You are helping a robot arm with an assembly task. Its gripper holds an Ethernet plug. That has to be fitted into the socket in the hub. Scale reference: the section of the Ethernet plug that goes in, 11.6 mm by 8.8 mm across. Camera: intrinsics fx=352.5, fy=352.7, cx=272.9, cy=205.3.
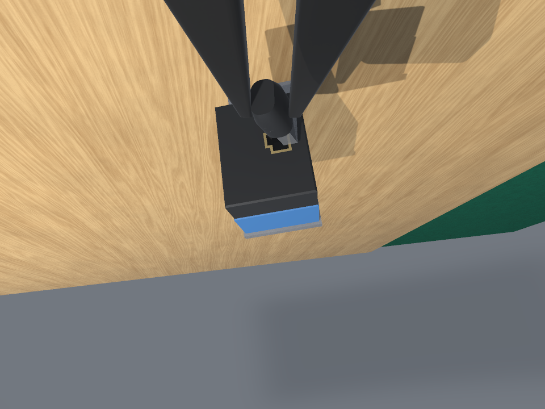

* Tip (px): (290, 132)
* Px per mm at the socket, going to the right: 2.2
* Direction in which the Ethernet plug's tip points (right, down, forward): [0.35, 0.19, 0.92]
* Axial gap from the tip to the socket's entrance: 3 mm
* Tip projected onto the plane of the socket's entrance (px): (290, 135)
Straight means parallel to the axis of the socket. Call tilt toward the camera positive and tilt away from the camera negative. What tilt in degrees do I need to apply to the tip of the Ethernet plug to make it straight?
+3.1°
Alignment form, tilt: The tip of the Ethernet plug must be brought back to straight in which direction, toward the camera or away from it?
The tip must be brought back 3.1° toward the camera.
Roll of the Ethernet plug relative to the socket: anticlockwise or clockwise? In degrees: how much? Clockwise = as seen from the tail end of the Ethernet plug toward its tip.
Clockwise, 7.5°
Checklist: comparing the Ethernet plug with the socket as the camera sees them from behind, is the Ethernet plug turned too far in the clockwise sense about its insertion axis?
Yes
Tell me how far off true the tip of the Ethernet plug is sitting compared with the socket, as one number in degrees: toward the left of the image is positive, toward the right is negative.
-14.0°
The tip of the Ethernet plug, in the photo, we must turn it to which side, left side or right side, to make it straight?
left
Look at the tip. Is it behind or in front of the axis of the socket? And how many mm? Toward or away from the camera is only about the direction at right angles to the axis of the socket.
0 mm
